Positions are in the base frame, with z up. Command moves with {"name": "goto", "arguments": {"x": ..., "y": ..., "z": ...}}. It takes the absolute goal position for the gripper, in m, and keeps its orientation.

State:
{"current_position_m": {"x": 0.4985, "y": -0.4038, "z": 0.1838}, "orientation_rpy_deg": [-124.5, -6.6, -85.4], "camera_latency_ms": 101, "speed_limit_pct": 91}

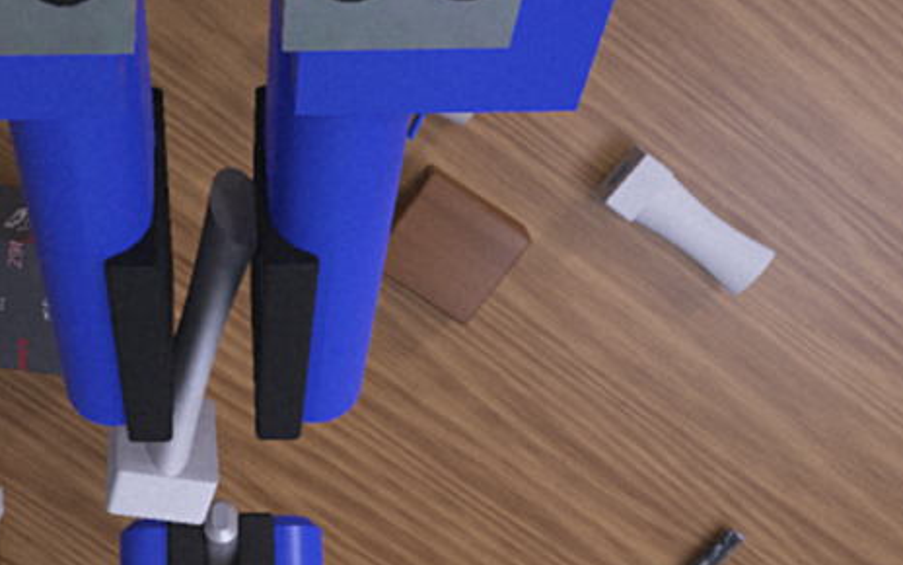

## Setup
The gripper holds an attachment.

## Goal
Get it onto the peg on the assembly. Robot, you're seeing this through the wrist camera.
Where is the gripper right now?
{"x": 0.4985, "y": -0.4038, "z": 0.1838}
